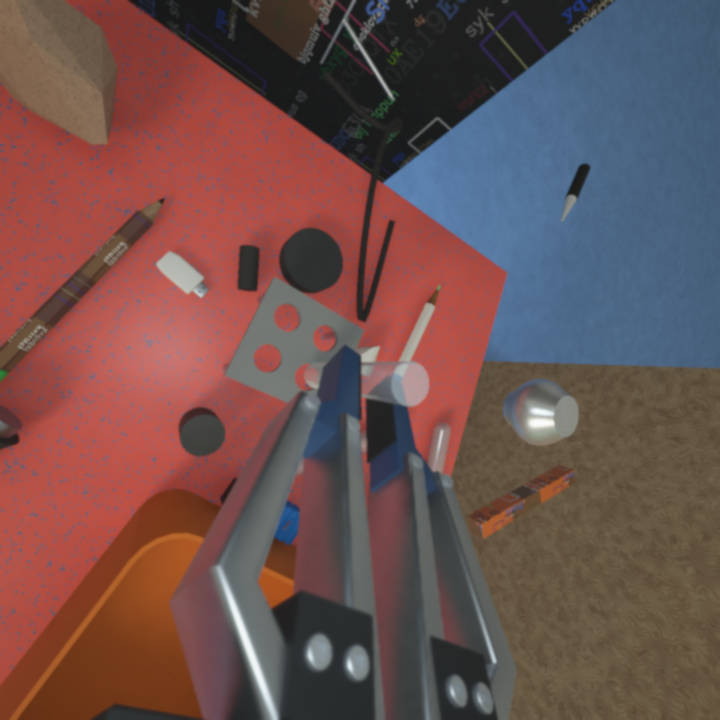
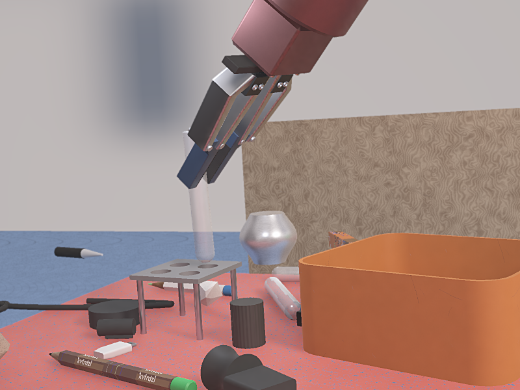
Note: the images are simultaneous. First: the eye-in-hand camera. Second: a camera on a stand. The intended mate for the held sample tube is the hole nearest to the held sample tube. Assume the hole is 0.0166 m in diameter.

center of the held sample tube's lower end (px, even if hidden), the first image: (313, 375)
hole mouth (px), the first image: (307, 377)
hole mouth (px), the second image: (207, 266)
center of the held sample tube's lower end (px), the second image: (205, 262)
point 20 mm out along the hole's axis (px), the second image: (206, 241)
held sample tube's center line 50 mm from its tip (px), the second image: (199, 201)
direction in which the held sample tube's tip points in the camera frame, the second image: [0.09, 0.98, 0.15]
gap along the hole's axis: 2.7 mm
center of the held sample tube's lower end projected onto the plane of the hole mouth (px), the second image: (206, 265)
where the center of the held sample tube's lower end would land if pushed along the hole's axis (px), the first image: (311, 374)
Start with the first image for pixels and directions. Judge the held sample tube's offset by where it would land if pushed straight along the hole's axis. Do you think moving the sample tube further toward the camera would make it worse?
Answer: No
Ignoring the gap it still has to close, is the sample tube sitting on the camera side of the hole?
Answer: No
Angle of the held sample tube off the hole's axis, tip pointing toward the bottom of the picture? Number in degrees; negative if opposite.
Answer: 1
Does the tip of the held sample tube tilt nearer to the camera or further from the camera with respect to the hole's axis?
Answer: further
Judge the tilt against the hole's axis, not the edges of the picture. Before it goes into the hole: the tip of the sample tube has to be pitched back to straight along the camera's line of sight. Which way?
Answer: Toward the lens
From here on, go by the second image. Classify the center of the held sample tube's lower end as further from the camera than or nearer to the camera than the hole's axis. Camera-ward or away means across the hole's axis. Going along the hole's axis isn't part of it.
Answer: further
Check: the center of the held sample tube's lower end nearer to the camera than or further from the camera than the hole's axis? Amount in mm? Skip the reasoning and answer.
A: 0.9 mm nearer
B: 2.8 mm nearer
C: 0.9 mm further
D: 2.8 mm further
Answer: D
